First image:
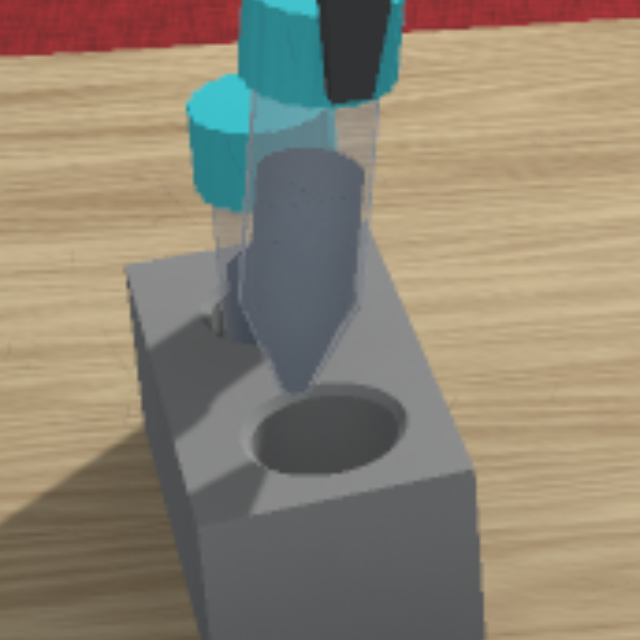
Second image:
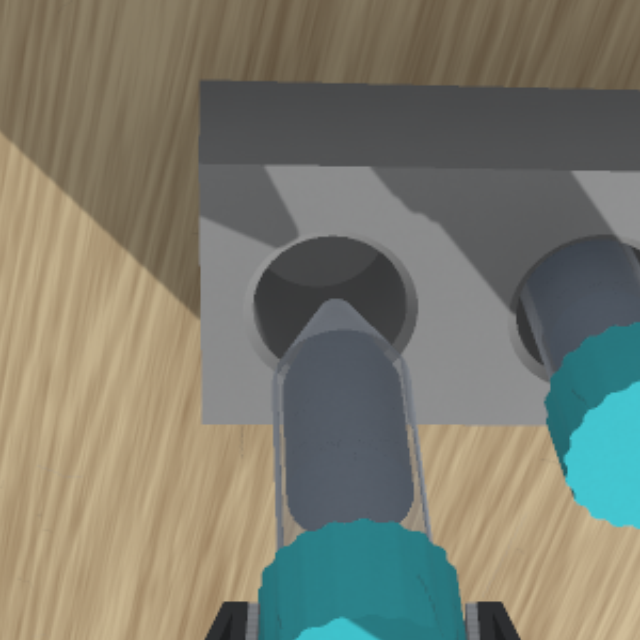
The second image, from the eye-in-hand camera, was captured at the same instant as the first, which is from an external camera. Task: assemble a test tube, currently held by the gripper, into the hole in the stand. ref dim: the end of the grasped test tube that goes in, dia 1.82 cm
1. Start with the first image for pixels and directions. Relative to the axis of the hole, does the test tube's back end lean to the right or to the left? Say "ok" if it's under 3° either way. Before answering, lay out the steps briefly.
Leading end at (293, 391)
50 mm back along its center line: (316, 94)
If it were straight, that would be at (266, 97)
The difference has a component of 50.1 px to the right
At about 7.14 px/mm, that's 50.1 / 7.14 = 7.0 mm
Its back end leans asin(7.0 / 50) = 8° that way, so its leading end points to the left
Final answer: Right

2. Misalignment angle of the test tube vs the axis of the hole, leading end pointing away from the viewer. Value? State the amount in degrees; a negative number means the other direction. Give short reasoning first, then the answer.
If it were straight, the test tube would be seen about 57° from end-on
It's seen about 58° from end-on
Its back end leans 58 - 57 = 1° away from the viewer, so its leading end points toward the viewer
Final answer: -1

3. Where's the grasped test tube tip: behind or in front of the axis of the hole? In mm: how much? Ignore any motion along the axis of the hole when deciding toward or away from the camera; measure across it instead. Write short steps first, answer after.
The first image: leading end at (293, 391), hole at (324, 428)
The second image: leading end at (335, 312), hole at (330, 312)
Let g be the gap along the axis, d the offset away from the first image's camera, and s the offset to the right in the first image
s ≈ -4.0 mm
In the first image it looks 6.0 mm out along the axis: 0.83 g + 0.55 d = 6.0
In the second image it looks 0.6 mm across the axis (right is positive): 0.96 d - 0.29 s = 0.6
Solving: g = 7.6 mm, d = -0.6 mm
Final answer: 0.6 mm in front
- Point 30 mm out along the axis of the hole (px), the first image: (309, 258)
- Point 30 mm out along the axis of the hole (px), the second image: (346, 423)
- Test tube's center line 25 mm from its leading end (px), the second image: (345, 429)
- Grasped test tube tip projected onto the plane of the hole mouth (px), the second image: (331, 286)
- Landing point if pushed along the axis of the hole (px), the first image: (297, 433)
